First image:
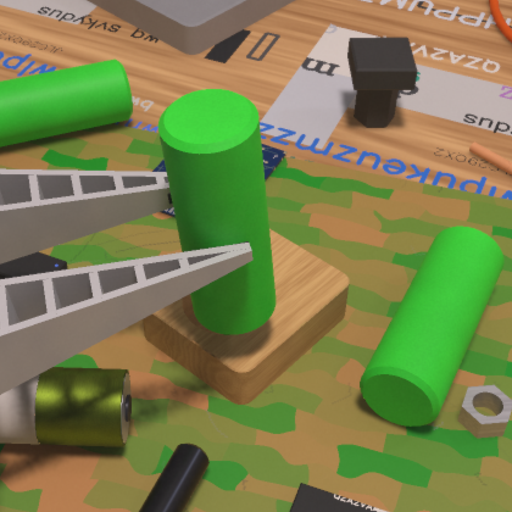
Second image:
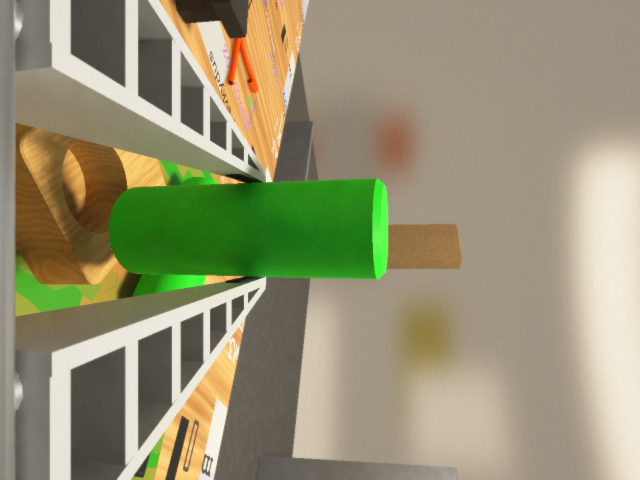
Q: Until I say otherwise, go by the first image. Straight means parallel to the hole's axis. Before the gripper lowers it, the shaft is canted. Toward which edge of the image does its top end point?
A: Left
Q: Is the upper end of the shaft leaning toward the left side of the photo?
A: Yes
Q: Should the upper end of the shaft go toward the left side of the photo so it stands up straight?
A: No
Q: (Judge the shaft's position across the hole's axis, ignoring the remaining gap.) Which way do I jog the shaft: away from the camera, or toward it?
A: away
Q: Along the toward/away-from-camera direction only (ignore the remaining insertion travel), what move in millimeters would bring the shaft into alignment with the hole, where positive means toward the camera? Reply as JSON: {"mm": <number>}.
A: {"mm": -15.3}
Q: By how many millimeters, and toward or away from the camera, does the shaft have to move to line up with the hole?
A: 15.3 mm away from the camera.
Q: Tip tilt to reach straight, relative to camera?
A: 2° toward the camera.
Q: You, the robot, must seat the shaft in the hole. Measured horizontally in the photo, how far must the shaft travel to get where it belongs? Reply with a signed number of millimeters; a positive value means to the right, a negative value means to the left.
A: -2.8 mm
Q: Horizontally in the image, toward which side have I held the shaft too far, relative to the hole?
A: The right.
